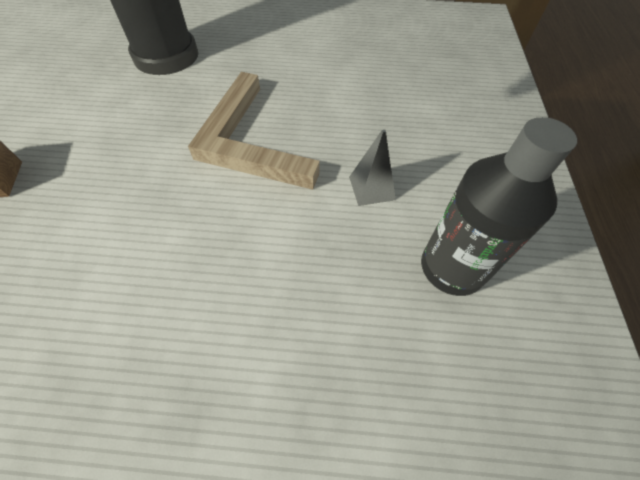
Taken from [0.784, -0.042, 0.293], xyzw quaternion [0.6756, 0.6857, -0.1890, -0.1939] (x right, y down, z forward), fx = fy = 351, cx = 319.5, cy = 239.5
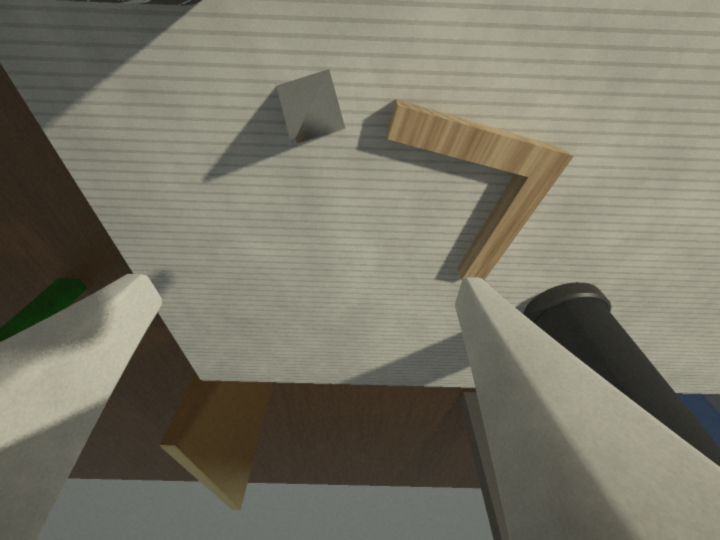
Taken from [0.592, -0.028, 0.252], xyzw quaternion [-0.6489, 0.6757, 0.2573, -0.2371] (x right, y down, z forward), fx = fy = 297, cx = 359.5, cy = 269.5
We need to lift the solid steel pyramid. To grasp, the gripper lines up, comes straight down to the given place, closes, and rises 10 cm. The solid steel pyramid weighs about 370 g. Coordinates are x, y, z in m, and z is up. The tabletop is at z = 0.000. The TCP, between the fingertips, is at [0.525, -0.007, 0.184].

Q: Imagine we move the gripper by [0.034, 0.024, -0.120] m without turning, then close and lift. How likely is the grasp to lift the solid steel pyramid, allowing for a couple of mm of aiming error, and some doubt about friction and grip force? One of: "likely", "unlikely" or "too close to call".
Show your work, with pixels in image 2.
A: Open fingertips: [197, 94] and [373, 96]
Their height above the table: 0.064 m
Way in: clear.
Between the pads: nothing. They close 0.008 m to the side of it.
Answer: unlikely

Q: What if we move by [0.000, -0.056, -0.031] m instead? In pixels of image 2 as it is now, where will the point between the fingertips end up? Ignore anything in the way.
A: [457, 230]

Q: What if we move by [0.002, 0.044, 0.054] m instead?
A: [30, 492]

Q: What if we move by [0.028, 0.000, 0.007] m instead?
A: [283, 228]

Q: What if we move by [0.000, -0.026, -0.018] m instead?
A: [385, 253]

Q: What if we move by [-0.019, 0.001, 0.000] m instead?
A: [311, 326]

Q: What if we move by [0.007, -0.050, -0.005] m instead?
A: [463, 258]

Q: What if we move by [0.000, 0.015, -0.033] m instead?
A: [282, 233]
